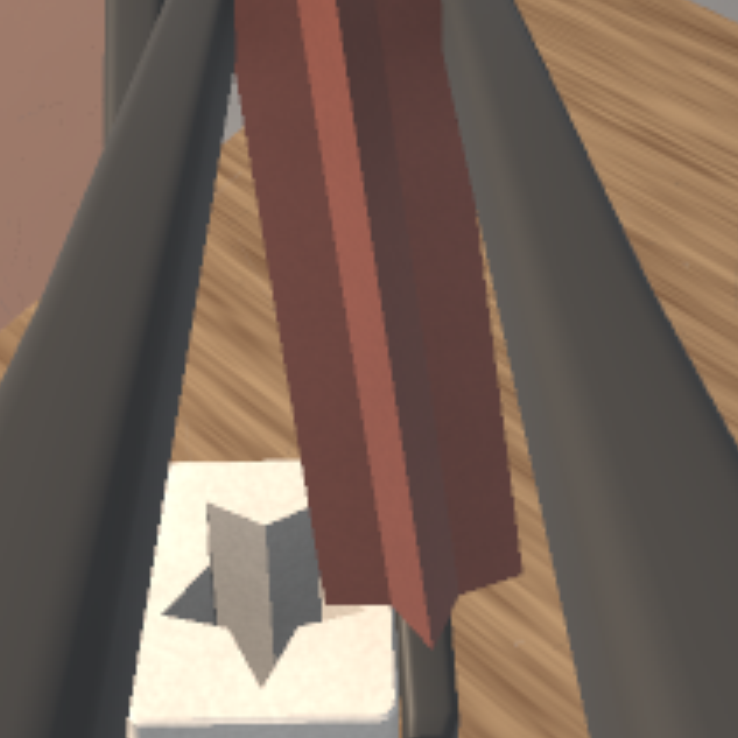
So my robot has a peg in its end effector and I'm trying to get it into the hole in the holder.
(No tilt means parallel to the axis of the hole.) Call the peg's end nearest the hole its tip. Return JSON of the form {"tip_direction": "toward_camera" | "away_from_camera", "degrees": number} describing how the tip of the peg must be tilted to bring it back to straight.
{"tip_direction": "away_from_camera", "degrees": 13}
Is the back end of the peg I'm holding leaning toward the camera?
No.
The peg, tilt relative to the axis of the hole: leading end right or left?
Right
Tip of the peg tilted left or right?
Right
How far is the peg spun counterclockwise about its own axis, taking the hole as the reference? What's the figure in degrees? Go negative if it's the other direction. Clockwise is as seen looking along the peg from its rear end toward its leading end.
4
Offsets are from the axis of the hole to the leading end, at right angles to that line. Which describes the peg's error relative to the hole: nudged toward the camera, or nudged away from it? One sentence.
It's nudged toward the camera.
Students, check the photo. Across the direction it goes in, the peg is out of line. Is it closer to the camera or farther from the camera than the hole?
Closer
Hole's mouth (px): (264, 580)
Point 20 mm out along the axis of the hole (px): (254, 444)
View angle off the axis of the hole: 32°
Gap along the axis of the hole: 3.2 mm
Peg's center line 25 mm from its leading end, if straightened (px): (421, 385)
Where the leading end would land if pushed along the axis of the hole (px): (420, 584)
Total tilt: 15°
